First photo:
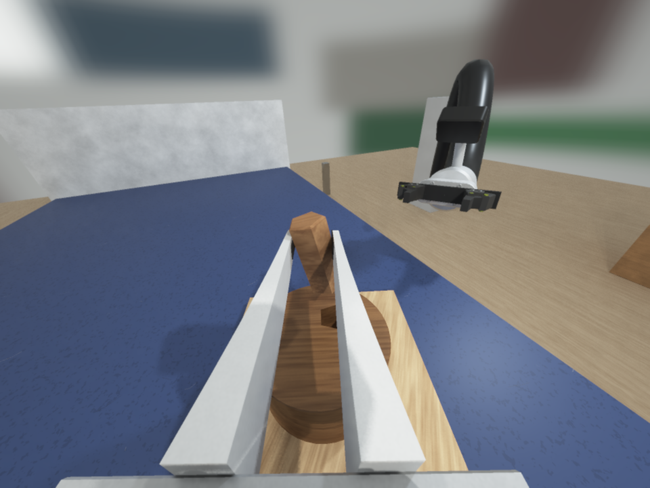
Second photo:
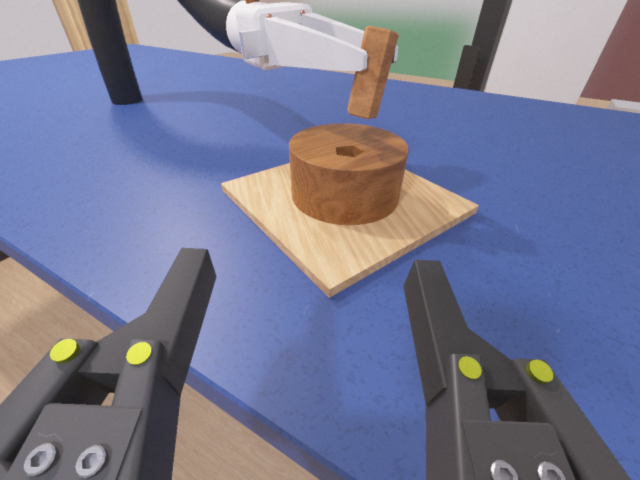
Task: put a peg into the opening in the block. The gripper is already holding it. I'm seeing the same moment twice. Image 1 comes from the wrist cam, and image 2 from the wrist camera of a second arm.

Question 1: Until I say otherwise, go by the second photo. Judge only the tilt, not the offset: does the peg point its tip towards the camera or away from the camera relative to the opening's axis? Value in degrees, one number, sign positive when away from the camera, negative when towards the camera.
-8

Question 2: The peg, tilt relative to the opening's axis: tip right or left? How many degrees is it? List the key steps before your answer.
Tip at (360, 115)
50 mm back along its center line: (379, 38)
If it were straight, that would be at (367, 37)
The difference has a component of 11.7 px right
At about 1.52 px/mm, that's 11.7 / 1.52 = 7.7 mm
Its top leans asin(7.7 / 50) = 9° that way, so its tip points left
So: Left, 9°

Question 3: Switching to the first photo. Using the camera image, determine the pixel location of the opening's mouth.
(333, 316)

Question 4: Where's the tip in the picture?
(326, 284)

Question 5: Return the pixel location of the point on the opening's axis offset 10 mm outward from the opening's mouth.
(333, 307)

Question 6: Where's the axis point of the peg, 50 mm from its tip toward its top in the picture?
(307, 226)

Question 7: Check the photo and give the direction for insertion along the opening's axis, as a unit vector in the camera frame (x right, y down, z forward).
[0.04, 0.84, 0.54]

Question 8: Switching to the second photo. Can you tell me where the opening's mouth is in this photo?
(348, 151)

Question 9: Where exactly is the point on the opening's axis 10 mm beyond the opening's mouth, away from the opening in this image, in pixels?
(349, 139)

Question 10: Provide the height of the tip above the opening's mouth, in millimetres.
29.2 mm

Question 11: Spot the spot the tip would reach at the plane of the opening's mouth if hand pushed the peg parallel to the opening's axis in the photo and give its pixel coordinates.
(357, 152)

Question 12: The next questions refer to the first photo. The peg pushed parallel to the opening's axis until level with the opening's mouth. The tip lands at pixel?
(328, 310)

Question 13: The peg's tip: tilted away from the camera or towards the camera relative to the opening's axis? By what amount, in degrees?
0°
